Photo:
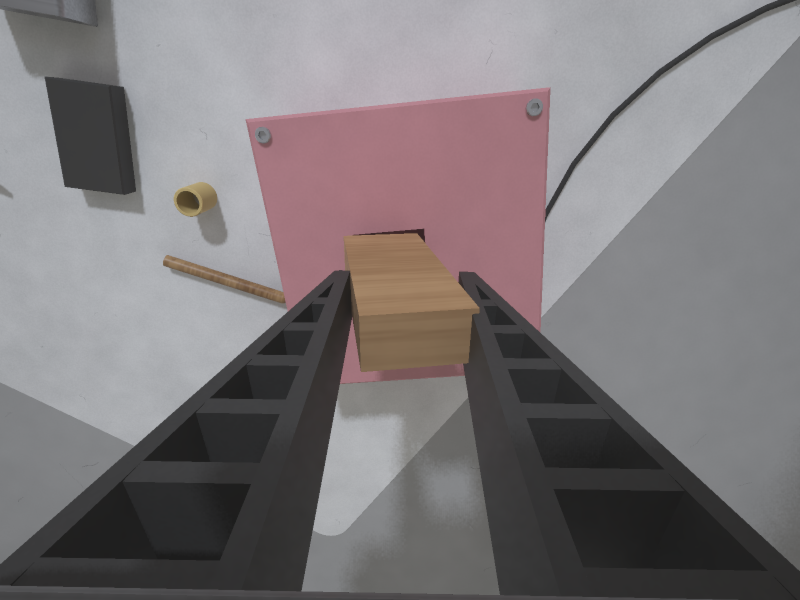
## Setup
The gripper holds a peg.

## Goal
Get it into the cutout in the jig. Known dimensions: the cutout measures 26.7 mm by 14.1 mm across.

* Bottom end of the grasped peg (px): (380, 253)
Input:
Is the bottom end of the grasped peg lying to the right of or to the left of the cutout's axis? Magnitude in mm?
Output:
3 mm left
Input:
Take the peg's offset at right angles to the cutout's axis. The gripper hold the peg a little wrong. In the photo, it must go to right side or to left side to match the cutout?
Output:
Right side
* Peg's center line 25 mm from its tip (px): (391, 276)
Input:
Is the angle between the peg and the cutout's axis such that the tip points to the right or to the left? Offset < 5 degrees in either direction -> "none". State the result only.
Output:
Left
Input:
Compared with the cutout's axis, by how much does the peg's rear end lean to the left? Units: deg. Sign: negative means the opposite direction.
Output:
-11
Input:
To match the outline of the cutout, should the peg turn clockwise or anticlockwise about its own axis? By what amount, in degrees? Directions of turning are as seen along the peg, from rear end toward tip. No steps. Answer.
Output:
6 degrees anticlockwise
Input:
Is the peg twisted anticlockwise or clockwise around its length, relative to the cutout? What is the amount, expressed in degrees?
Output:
6 degrees clockwise
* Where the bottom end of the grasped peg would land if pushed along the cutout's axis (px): (381, 248)
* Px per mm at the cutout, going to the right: 2.7
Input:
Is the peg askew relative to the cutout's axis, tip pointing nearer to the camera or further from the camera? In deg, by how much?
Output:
3 degrees further
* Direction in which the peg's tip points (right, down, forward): [-0.17, -0.38, 0.91]
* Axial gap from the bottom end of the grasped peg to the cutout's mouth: 6 mm
